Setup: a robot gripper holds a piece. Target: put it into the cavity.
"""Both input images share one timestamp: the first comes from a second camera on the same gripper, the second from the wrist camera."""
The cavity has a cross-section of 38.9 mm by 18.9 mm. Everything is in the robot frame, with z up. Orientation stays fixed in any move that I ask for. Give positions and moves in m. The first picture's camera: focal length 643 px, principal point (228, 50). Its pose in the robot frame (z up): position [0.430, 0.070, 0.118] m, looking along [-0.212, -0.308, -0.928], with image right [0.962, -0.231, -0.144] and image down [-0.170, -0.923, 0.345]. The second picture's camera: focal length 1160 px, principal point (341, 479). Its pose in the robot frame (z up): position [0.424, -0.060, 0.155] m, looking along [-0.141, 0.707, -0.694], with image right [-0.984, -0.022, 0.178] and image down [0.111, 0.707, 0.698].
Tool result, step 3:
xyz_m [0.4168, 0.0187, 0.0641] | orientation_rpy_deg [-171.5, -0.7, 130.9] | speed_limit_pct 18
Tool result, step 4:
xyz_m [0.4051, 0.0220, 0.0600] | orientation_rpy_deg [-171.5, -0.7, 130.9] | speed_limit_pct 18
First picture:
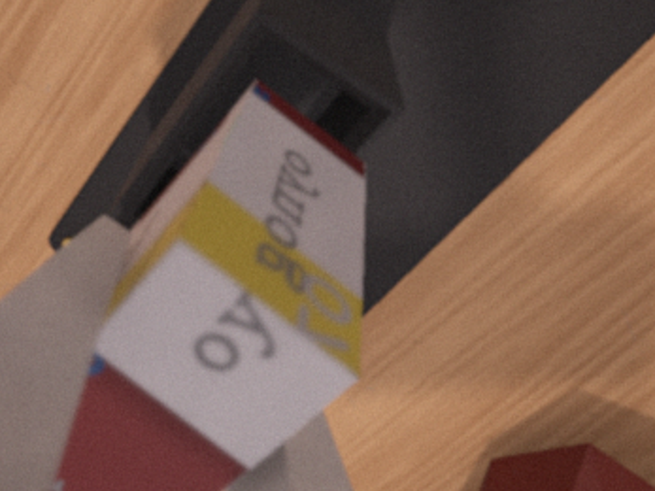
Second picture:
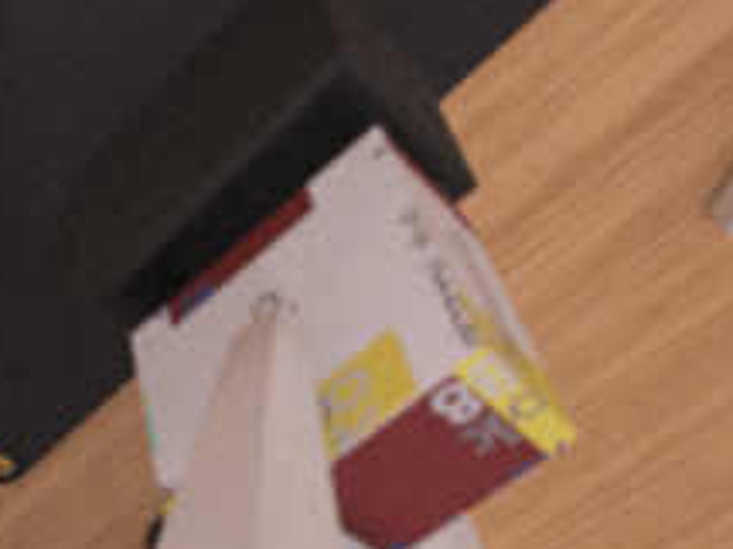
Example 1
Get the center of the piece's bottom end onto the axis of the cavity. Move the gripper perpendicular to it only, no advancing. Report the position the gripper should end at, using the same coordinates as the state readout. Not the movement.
[0.4065, 0.0234, 0.0600]
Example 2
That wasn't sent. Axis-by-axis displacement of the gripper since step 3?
[-0.0117, 0.0033, -0.0041]
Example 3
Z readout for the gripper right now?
0.0600 m
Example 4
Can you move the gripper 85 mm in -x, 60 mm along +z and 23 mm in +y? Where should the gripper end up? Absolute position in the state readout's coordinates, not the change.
[0.3201, 0.0450, 0.1200]
